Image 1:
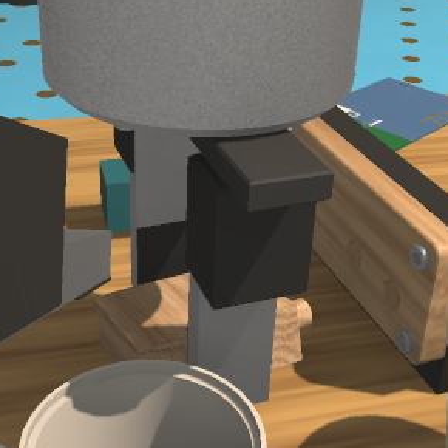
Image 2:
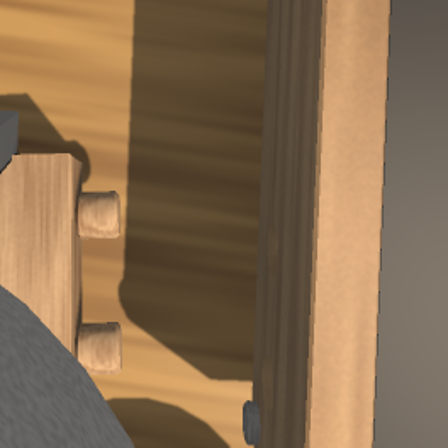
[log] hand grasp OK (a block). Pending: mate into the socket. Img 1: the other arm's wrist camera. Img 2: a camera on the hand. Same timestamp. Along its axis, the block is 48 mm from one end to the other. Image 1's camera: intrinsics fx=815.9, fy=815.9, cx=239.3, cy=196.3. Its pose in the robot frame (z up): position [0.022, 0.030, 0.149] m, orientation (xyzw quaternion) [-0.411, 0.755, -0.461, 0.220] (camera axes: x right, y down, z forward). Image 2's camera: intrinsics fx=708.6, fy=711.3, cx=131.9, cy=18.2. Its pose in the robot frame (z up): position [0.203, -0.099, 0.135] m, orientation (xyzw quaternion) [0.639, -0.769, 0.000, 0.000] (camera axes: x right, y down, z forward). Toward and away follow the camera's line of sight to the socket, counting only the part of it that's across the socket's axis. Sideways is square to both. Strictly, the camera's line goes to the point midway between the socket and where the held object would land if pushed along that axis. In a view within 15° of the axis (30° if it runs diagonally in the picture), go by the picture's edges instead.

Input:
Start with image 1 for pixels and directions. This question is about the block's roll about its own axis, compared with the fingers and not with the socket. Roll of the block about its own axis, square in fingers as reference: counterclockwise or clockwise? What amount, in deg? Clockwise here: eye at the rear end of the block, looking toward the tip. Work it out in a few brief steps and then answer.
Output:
Across its tip, its midline runs from x=286, y=287 to x=288, y=312
Square in the fingers, that would run from x=287, y=289 to x=286, y=310
So it's rolled about 16° counterclockwise
=> 16° counterclockwise

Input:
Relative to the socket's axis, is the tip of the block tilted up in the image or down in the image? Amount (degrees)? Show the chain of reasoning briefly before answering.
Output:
Tip at x=287, y=300
30 mm back along its center line: x=185, y=329
If it were straight, that would be at x=182, y=321
The difference has a component of 9.1 px down in the image
At about 3.89 px/mm, that's 9.1 / 3.89 = 2.3 mm
Its rear end leans asin(2.3 / 30) = 4° that way, so its tip points up in the image
=> 4° up

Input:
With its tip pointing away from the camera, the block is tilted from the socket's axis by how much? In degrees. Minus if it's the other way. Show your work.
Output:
Tip at x=287, y=300
30 mm back along its center line: x=185, y=329
If it were straight, that would be at x=182, y=321
The difference has a component of 0.9 px toward the camera
At about 0.99 px/mm, that's 0.9 / 0.99 = 0.9 mm
Its rear end leans asin(0.9 / 30) = 2° that way, so its tip points away from the camera
=> 2

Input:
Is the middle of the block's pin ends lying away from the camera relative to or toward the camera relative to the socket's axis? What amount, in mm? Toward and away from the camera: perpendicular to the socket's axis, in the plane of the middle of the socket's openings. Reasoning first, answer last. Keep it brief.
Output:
Image 1: tip at x=287, y=300, socket at x=371, y=274
Image 2: tip at x=120, y=279, socket at x=270, y=317
Let g be the gap along the axis, d the offset away from image 1's camera, and s the offset downward in image 1
s ≈ 2.5 mm
In image 1 it looks 23.7 mm out along the axis: 0.88 g + 0.47 d = 23.7
In image 2 it looks -4.8 mm across the axis (down is positive): -0.96 d + 0.28 s = -4.8
Solving: g = 23.9 mm, d = 5.7 mm
=> 5.7 mm away

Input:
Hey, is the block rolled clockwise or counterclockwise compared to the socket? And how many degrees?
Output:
16° counterclockwise

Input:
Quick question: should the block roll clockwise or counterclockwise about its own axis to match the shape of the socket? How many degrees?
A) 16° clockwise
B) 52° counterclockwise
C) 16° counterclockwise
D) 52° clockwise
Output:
A

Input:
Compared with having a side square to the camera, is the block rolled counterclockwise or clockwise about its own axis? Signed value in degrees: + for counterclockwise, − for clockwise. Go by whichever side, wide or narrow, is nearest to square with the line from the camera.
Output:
-25
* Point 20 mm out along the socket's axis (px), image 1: x=306, y=286
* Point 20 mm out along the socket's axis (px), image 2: x=143, y=312
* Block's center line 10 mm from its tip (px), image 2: x=60, y=280
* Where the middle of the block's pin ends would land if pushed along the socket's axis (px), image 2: x=264, y=285
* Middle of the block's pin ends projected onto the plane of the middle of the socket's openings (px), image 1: x=363, y=284

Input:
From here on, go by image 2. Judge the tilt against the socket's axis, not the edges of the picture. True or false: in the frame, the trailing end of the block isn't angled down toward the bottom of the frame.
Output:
False
